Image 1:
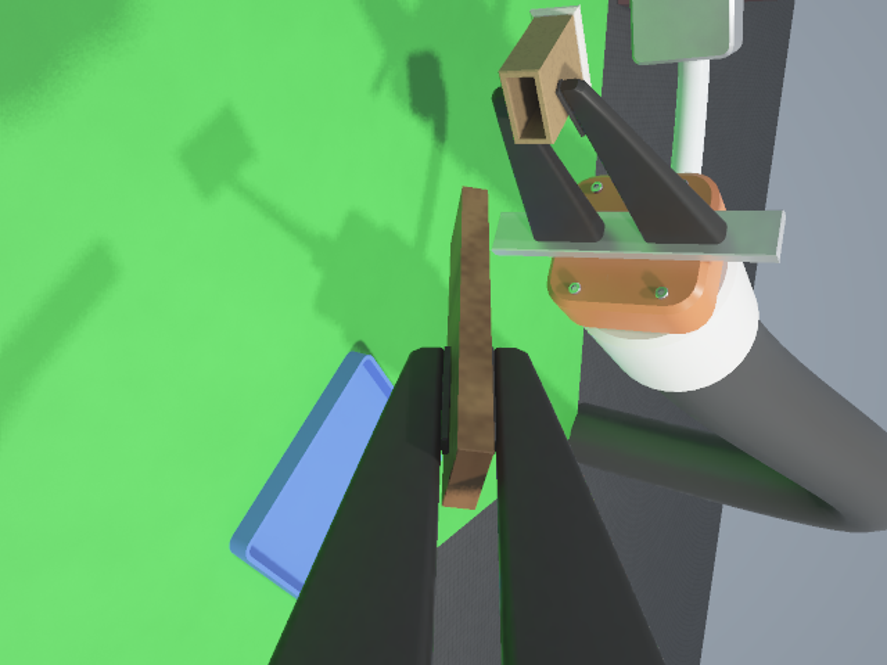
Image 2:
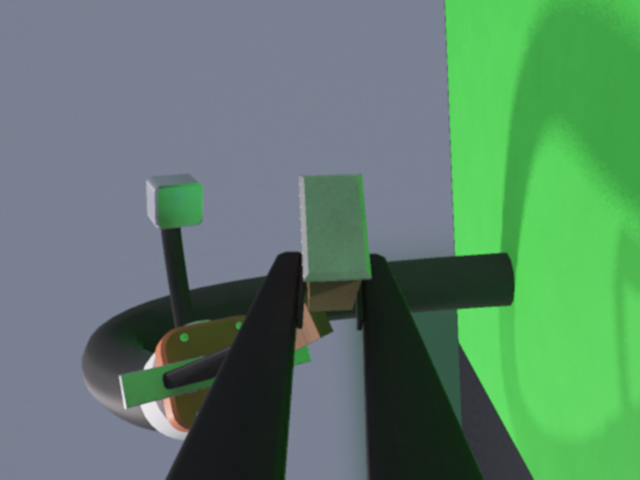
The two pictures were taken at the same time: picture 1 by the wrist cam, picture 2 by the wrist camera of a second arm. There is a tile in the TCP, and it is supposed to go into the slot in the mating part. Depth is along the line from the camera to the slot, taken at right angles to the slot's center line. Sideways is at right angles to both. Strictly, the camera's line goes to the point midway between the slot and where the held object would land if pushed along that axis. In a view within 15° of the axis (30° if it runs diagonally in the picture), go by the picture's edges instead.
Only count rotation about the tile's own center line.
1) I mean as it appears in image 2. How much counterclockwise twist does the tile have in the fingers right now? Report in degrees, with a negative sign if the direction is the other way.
10

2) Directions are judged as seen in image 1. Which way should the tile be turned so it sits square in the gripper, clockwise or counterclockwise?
counterclockwise

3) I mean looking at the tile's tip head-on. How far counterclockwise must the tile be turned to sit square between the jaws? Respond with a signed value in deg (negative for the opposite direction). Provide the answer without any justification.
-10

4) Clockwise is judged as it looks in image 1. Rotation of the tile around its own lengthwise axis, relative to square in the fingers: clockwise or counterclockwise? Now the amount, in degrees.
clockwise, 10°
